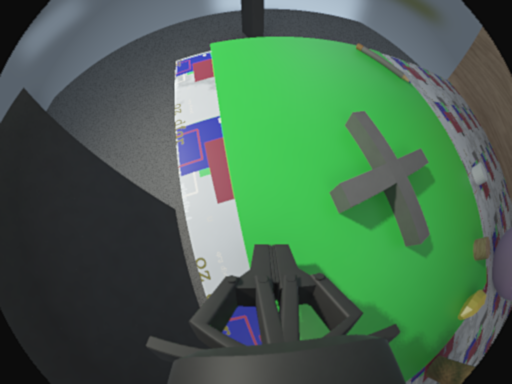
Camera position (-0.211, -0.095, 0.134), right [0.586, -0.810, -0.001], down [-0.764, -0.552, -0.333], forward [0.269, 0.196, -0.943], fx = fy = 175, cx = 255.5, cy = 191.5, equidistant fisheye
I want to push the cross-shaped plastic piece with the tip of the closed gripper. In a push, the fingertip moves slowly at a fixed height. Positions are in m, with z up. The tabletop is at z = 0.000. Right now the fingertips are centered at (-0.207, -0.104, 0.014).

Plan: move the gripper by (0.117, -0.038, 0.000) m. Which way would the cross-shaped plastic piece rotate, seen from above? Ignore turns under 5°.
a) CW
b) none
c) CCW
a

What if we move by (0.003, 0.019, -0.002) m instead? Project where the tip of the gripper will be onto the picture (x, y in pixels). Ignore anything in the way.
(251, 234)

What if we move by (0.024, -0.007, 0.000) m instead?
(299, 230)
